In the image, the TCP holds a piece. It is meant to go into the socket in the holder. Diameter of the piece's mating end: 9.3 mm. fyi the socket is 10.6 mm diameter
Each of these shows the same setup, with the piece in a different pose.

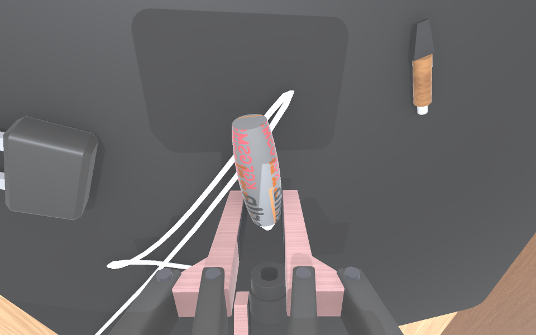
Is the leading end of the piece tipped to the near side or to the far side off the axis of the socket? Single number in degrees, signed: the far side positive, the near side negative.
11
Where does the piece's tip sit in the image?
(268, 227)
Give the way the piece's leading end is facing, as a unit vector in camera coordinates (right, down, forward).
[0.12, 0.81, 0.57]

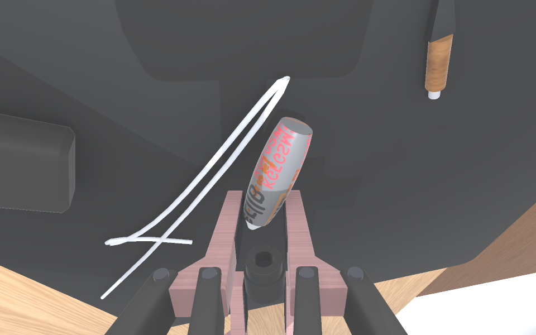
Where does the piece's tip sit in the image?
(251, 226)
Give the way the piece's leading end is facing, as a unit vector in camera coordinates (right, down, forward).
[-0.34, 0.78, 0.52]

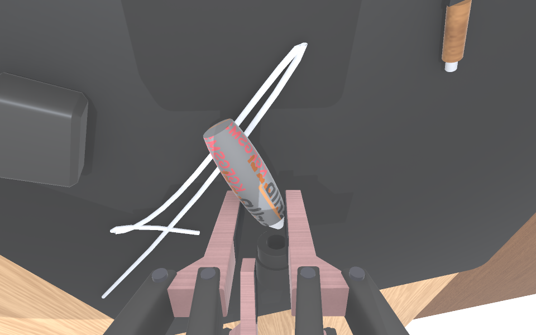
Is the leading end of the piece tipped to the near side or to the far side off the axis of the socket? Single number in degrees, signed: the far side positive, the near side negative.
1
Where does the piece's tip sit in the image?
(279, 226)
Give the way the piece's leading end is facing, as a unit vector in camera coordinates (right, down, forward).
[0.44, 0.76, 0.47]

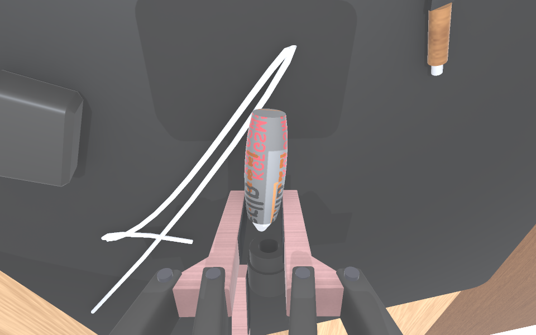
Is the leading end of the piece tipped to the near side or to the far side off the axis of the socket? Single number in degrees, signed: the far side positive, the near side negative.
0
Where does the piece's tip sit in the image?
(261, 228)
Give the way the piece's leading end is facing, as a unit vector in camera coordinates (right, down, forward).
[-0.07, 0.89, 0.44]

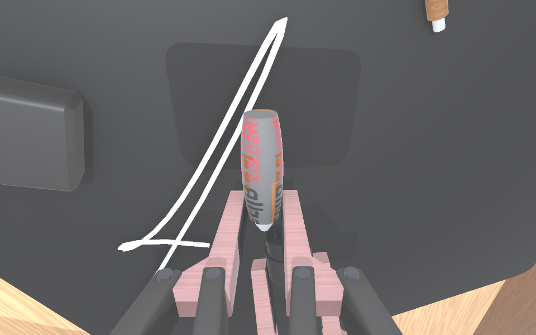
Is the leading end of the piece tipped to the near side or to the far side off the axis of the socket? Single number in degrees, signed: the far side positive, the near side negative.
5
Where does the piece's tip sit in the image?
(264, 228)
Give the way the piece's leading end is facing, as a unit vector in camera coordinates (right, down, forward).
[0.01, 0.89, 0.46]

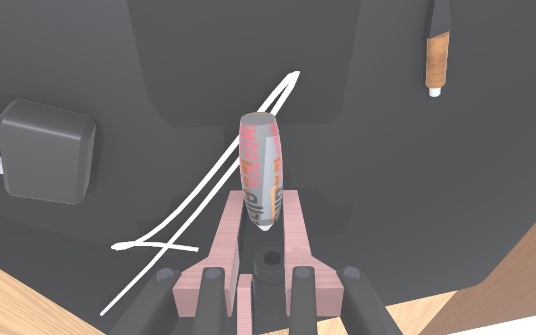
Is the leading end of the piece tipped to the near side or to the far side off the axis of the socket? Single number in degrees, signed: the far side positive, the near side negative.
5
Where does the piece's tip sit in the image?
(265, 227)
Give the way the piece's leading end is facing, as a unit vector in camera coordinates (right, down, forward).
[0.04, 0.84, 0.54]

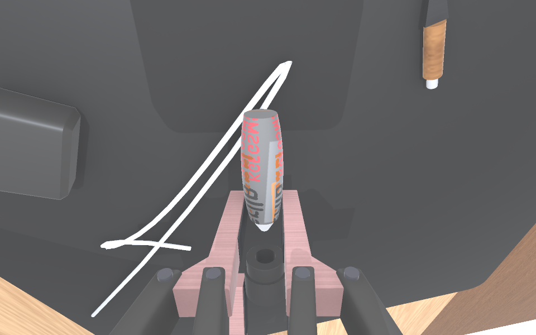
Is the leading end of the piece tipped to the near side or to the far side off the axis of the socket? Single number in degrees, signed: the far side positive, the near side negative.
0
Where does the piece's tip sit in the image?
(264, 228)
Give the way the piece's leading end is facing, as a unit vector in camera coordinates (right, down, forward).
[0.01, 0.89, 0.46]

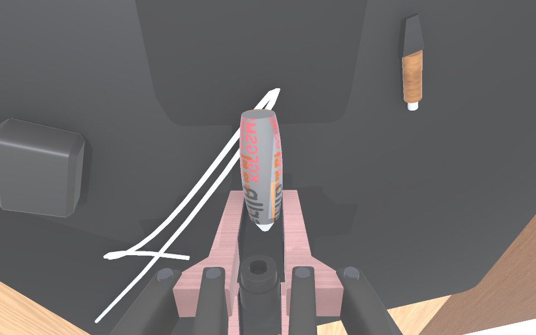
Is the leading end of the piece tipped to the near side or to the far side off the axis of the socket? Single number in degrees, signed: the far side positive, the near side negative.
0
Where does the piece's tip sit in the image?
(265, 228)
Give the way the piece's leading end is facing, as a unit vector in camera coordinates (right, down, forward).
[0.04, 0.88, 0.46]
